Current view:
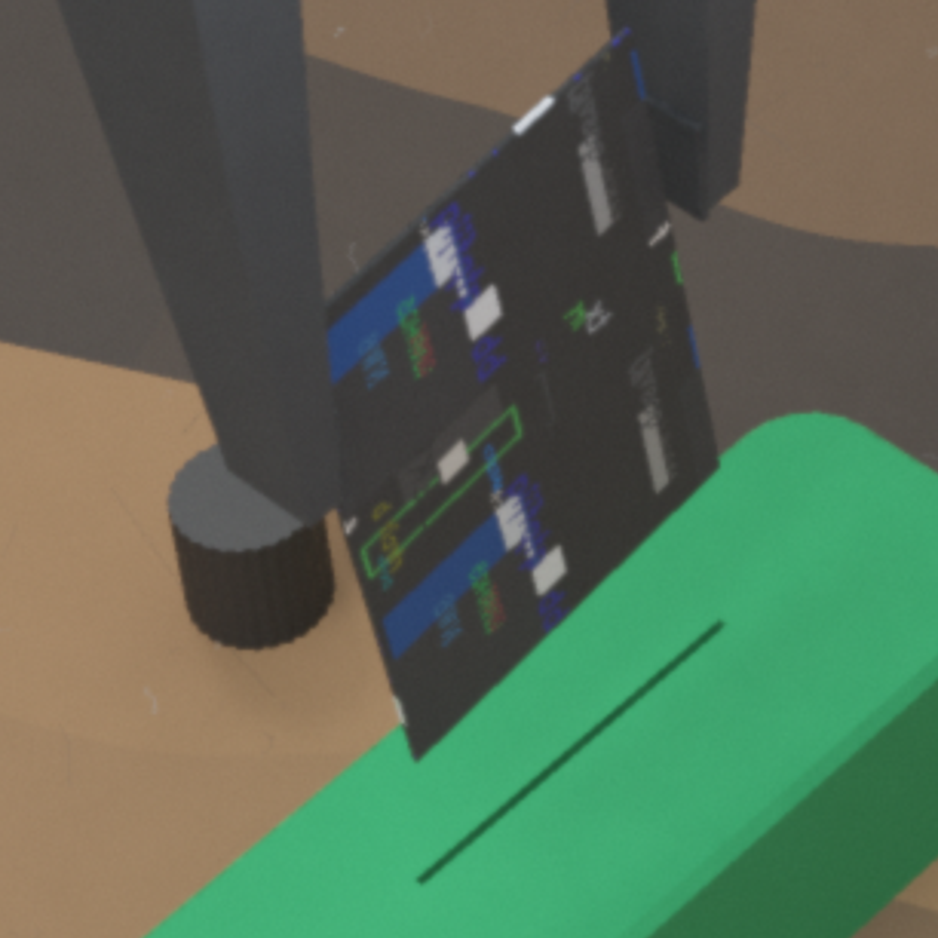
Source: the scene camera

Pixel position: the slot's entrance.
(574, 749)
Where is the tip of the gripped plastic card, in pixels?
(569, 612)
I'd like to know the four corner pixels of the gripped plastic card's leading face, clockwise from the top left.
(420, 752), (708, 472), (713, 475), (425, 756)
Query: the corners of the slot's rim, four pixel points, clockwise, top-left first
(420, 875), (714, 623), (722, 629), (427, 881)
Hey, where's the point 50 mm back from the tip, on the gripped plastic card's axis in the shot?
(508, 372)
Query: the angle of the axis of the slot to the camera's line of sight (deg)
39.5°
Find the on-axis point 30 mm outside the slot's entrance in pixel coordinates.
(555, 591)
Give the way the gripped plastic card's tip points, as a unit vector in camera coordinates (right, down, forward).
[0.11, 0.62, 0.78]
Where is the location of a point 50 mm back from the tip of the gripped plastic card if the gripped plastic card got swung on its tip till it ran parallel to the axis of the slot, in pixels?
(536, 327)
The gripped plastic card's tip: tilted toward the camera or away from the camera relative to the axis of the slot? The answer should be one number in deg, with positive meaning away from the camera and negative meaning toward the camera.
6.9
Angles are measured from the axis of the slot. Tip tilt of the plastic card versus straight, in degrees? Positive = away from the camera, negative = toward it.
+6.9°
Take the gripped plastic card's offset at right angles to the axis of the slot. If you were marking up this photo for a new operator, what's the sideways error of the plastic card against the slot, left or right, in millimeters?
Right, 1.4 mm
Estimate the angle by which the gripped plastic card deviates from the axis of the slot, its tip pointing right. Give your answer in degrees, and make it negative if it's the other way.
4.3
